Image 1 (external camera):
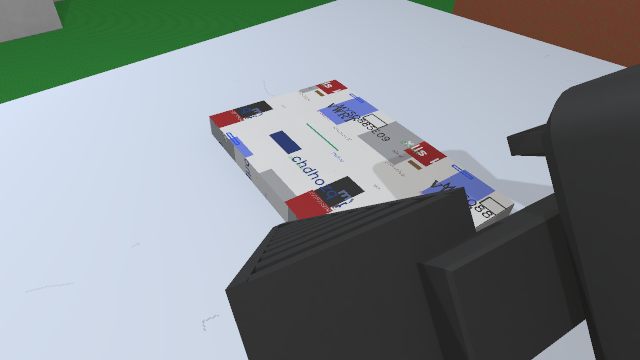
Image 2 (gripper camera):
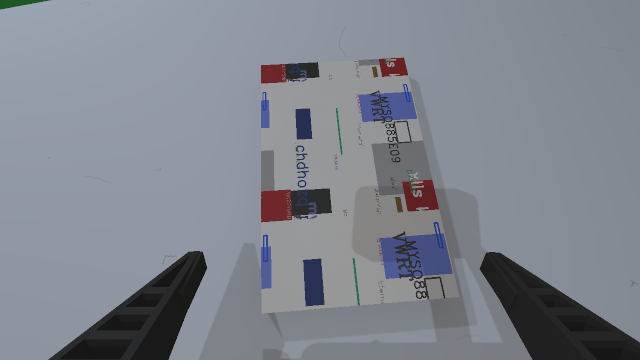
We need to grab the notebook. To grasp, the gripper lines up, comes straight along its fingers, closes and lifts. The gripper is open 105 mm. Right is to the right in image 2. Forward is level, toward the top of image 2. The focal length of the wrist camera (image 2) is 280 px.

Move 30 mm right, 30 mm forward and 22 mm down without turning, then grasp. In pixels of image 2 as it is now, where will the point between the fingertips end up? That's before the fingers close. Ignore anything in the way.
[399, 199]

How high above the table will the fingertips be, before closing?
12 mm

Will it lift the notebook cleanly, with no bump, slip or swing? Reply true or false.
false
